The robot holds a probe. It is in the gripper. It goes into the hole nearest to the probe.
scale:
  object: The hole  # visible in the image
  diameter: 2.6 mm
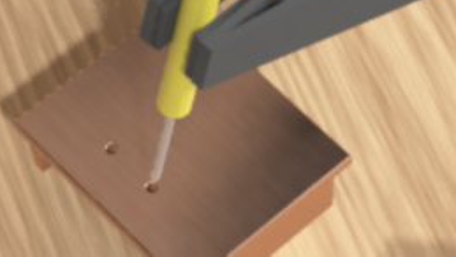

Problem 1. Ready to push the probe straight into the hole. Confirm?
Not yet. Tilt the probe's top 9.4 deg left, pivoting on its lower end. Shift the probe 3.9 mm to the far side. Then slide it straight in.
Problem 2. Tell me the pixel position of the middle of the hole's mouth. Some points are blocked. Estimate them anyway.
(151, 187)
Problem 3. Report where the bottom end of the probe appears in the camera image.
(153, 183)
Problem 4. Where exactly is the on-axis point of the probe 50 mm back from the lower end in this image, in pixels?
(187, 50)
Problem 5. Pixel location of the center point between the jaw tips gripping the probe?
(174, 43)
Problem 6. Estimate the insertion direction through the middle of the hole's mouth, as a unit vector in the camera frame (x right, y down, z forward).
[0.00, 0.62, 0.78]
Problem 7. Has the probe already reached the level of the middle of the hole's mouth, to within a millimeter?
No
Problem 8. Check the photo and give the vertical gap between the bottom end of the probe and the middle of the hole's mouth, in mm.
8.5 mm
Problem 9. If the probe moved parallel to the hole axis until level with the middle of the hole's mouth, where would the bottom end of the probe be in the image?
(154, 203)
